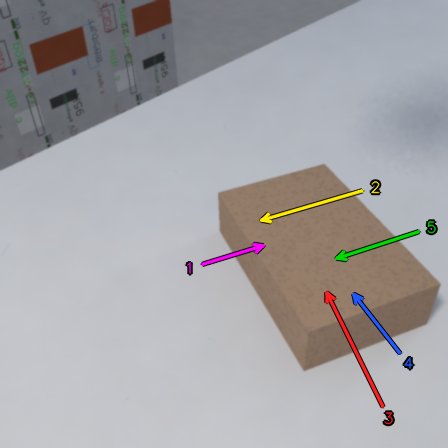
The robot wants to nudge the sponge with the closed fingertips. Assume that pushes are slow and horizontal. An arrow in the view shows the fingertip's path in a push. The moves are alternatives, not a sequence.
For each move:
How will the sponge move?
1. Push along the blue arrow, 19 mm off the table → It slides along with almost no turn.
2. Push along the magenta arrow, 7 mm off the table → It slides, and turns clockwise by about 15° (seen from above).
